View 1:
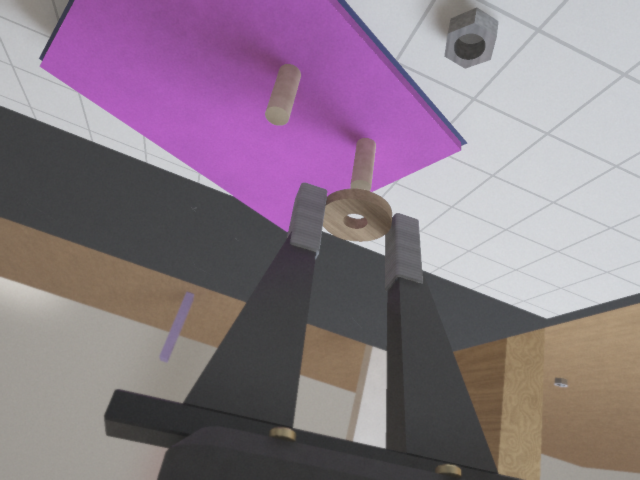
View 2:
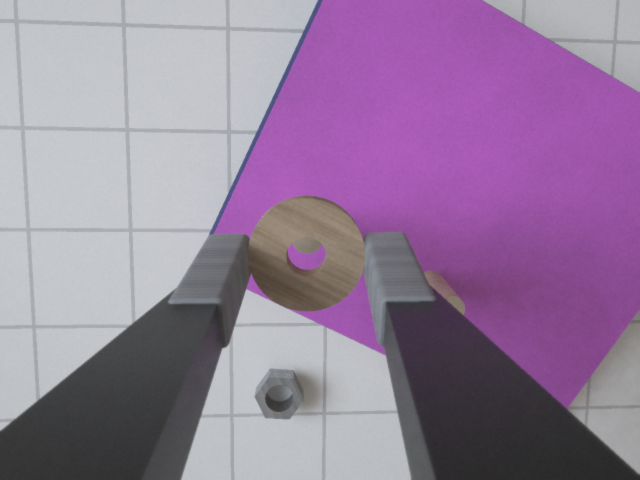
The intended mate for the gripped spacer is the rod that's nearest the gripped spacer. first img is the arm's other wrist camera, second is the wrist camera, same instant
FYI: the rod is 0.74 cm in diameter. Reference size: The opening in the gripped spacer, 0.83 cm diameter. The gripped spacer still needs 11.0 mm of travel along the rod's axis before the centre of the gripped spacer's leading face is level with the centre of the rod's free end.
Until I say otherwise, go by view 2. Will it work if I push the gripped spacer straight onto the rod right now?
Yes. It's lined up and straight, so guide it straight on.
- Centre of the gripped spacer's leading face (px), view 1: (356, 211)
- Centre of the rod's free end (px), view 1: (360, 187)
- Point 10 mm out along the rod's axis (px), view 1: (357, 209)
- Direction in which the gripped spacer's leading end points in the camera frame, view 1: [0.15, -0.83, 0.54]
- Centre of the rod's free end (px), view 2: (307, 238)
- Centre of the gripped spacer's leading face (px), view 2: (307, 251)
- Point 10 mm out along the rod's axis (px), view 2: (305, 249)
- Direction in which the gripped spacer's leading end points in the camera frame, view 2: [0.00, -0.23, 0.97]
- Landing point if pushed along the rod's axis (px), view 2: (308, 239)
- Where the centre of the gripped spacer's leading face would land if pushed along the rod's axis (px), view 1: (359, 186)
